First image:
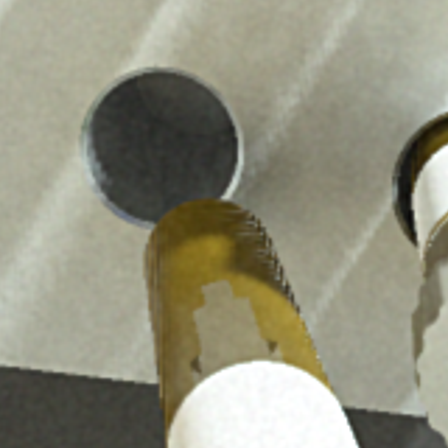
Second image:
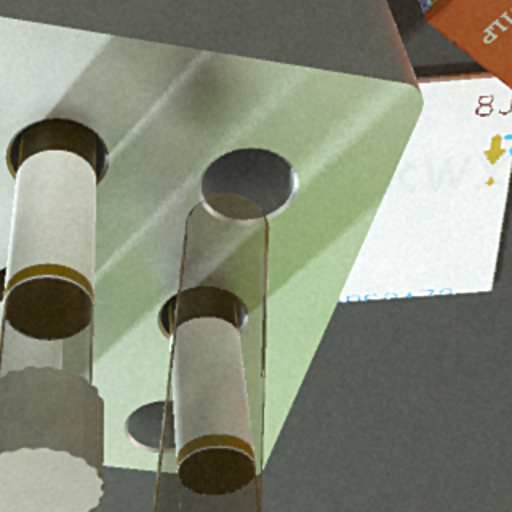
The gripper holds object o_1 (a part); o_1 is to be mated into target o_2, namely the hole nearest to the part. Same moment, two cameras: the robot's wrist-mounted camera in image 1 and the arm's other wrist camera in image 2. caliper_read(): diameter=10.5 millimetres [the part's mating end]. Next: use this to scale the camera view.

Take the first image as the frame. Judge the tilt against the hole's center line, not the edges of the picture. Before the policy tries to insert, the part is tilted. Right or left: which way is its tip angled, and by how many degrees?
Left, 7 degrees
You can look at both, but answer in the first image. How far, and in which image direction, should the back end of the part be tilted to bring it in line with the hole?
7° to the left
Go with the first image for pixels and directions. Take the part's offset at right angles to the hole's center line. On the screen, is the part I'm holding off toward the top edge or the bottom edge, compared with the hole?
bottom
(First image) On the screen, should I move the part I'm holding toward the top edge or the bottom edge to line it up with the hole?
top
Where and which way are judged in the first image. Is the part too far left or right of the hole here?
right
